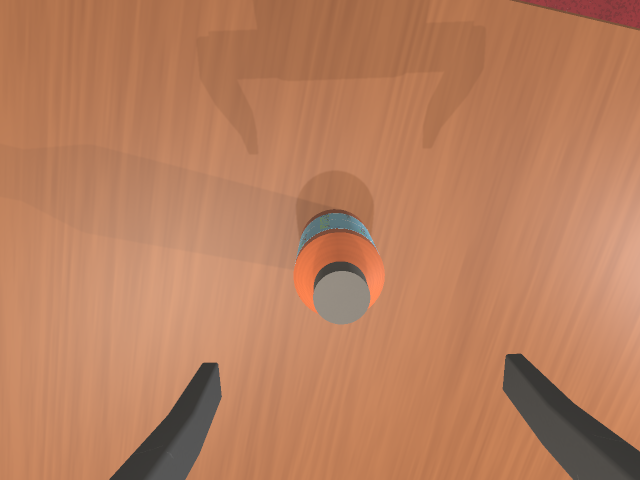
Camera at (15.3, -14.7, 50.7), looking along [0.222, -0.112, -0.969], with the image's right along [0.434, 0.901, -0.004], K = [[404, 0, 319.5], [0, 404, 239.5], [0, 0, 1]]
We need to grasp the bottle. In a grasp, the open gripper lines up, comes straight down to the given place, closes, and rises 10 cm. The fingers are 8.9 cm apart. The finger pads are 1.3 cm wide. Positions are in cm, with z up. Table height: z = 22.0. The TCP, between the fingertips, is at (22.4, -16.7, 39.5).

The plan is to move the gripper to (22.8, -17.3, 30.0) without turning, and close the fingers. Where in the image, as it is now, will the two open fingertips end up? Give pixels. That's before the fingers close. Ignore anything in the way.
(257, 287) and (420, 282)

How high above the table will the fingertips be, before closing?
8.0 cm

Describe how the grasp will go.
It's held firmly, and lifts cleanly.

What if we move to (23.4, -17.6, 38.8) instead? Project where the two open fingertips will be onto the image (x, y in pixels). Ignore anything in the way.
(216, 402) and (480, 395)

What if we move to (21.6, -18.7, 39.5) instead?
(154, 383) and (436, 375)
